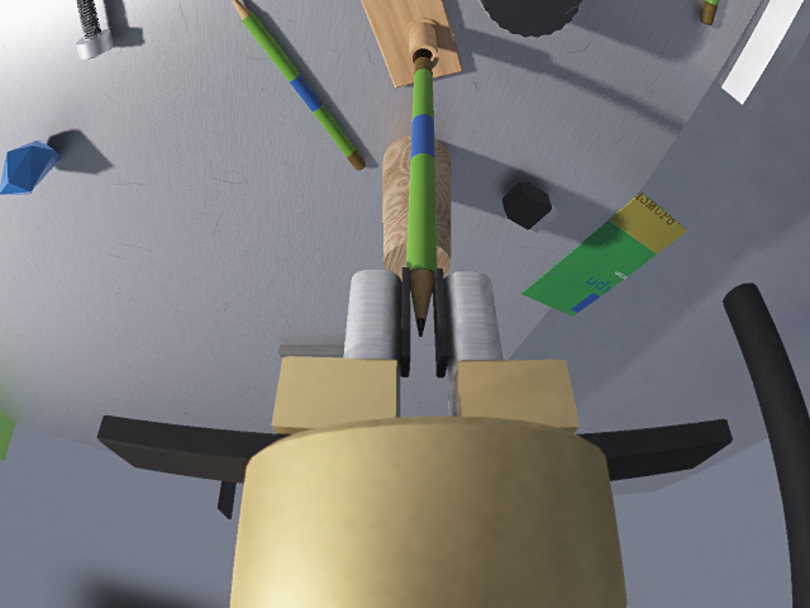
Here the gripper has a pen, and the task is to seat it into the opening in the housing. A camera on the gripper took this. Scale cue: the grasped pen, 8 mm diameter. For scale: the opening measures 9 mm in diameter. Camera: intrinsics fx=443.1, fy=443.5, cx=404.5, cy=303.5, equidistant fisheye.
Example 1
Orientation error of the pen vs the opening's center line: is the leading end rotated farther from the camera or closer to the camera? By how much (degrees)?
3 degrees closer
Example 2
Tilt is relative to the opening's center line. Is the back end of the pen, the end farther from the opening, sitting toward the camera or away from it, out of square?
Away from it
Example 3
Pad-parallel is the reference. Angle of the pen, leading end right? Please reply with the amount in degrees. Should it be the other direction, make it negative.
2
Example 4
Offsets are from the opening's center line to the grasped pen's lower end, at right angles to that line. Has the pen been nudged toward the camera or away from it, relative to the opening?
Away from it
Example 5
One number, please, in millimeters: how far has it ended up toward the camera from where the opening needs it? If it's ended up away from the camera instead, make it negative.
-1.7 mm
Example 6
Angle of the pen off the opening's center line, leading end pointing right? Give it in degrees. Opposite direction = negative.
1
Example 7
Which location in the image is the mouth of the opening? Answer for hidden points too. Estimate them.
(423, 58)
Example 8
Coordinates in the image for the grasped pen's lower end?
(423, 63)
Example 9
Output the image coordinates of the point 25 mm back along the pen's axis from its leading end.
(423, 88)
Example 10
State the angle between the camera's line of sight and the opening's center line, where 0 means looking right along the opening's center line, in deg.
22
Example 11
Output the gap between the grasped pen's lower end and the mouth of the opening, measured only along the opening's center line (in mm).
2.6
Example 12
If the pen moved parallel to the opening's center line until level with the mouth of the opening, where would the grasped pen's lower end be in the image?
(423, 61)
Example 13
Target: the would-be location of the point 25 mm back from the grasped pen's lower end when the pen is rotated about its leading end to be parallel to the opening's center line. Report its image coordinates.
(424, 86)
